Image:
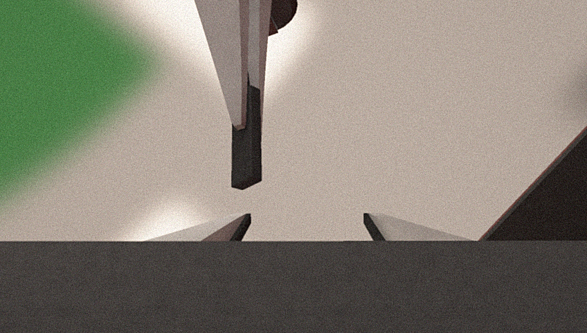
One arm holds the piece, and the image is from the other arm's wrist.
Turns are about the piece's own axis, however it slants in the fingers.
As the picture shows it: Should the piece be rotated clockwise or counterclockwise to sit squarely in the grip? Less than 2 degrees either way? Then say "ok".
clockwise
